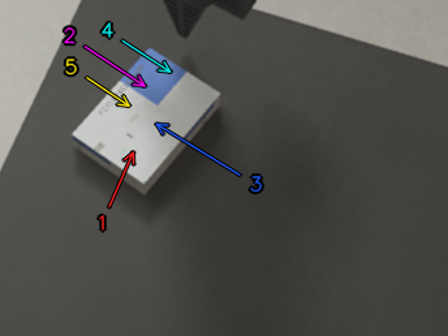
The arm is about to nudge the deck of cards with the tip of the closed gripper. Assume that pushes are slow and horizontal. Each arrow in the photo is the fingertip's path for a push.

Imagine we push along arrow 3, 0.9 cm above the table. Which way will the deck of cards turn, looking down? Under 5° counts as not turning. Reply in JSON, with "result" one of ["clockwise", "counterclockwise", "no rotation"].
{"result": "no rotation"}

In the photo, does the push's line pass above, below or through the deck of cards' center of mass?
Through it

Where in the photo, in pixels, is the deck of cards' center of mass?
[147, 119]

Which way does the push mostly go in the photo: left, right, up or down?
left

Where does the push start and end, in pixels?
From [240, 175] to [156, 124]
